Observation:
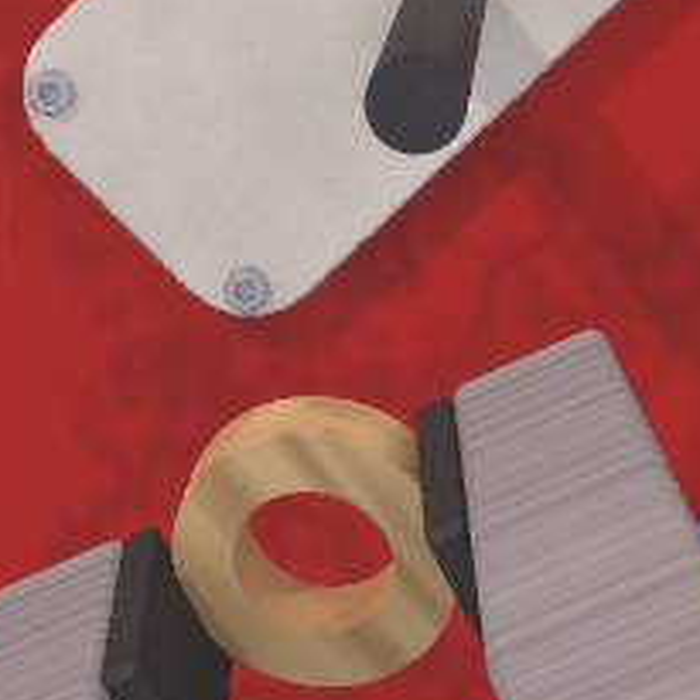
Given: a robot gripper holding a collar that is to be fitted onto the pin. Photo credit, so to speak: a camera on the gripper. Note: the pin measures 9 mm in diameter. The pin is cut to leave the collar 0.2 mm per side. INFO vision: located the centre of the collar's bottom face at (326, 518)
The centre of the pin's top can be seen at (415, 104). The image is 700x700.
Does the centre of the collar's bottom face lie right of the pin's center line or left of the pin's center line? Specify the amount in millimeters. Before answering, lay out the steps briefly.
Leading end at (326, 518), pin at (415, 104)
Gap along the axis ≈ 63.4 mm
Pushed straight on, it lands at (399, 233)
Its miss has a component of 15.7 px left
Scale that way ≈ 11.54 px/mm
Offset = 15.7 / 11.54 = 1.4 mm
=> left, 1.4 mm

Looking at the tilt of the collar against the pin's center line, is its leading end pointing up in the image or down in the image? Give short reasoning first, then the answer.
Leading end at (326, 518)
10 mm back along its center line: (298, 618)
If it were straight, that would be at (307, 589)
The difference has a component of 30.4 px down in the image
At about 17.22 px/mm, that's 30.4 / 17.22 = 1.8 mm
Its rear end leans asin(1.8 / 10) = 10° that way, so its leading end points up in the image
=> up

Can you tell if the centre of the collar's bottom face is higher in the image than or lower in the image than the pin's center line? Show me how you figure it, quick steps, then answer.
Leading end at (326, 518), pin at (415, 104)
Gap along the axis ≈ 63.4 mm
Pushed straight on, it lands at (399, 233)
Its miss has a component of 129.7 px down in the image
Scale that way ≈ 11.26 px/mm
Offset = 129.7 / 11.26 = 11.5 mm
=> lower

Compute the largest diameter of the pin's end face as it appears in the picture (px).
104 px

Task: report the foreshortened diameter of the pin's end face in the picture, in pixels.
101 px

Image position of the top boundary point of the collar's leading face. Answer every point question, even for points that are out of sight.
(322, 394)

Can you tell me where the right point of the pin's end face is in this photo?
(467, 105)

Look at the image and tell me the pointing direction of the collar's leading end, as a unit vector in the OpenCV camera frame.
[0.16, -0.31, 0.94]

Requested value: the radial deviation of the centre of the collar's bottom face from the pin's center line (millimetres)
11.6 mm
